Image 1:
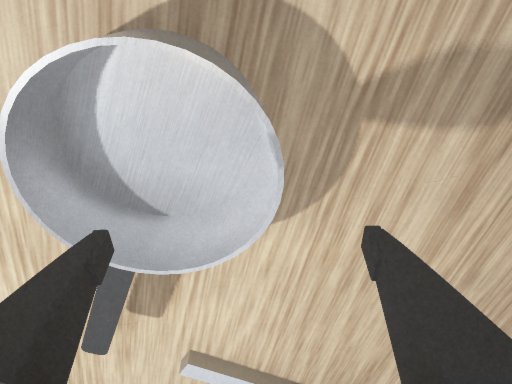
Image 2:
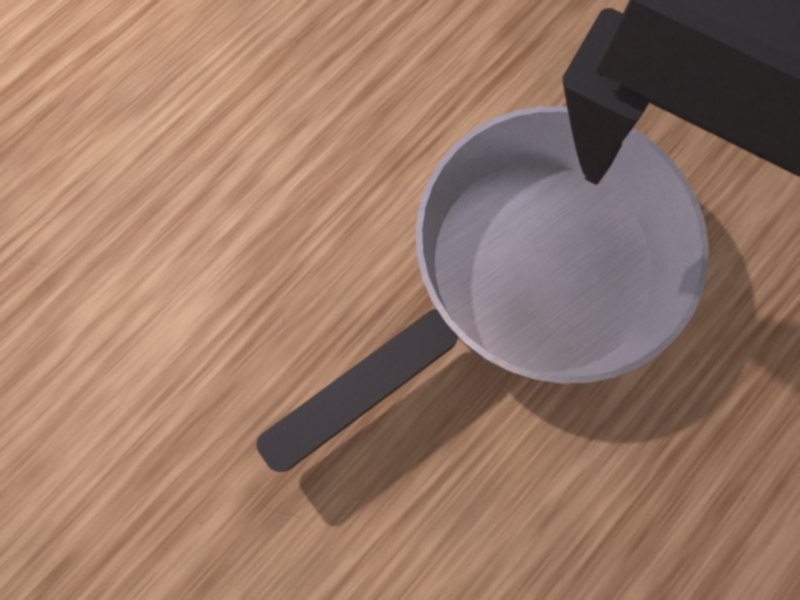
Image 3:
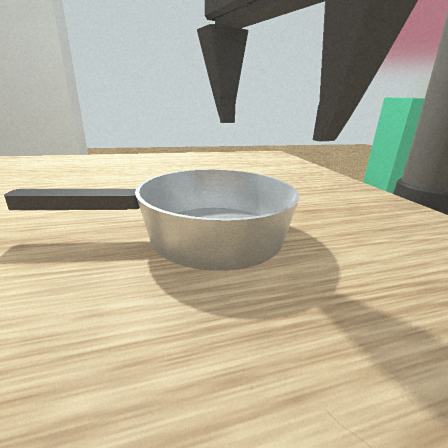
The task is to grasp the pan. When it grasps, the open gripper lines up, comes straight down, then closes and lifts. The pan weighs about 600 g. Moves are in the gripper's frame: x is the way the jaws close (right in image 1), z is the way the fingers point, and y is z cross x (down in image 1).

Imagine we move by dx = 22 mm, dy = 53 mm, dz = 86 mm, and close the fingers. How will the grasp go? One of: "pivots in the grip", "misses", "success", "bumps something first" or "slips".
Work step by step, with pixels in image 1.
Open fingertips: [196, 209] and [356, 207]
Their height above the table: 26 mm
Way in: clear.
The fingers overlap it by 25 mm from their tips.
Width at the pads: 15 mm
Once gripped, the pads press on it about 30° from head-on.
Weight: about 600 g
Center of mass: [154, 159], 73 mm horizontally from the middle of where it's gripped
That's more twist than the pads can resist.
Answer: pivots in the grip

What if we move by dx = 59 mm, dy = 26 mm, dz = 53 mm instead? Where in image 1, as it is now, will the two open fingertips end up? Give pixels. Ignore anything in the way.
[249, 208] and [439, 205]

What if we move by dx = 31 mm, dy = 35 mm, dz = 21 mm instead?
[196, 259] and [403, 256]

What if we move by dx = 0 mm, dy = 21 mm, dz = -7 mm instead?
[118, 285] and [359, 282]

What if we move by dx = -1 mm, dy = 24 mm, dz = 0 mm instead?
[122, 277] and [354, 273]
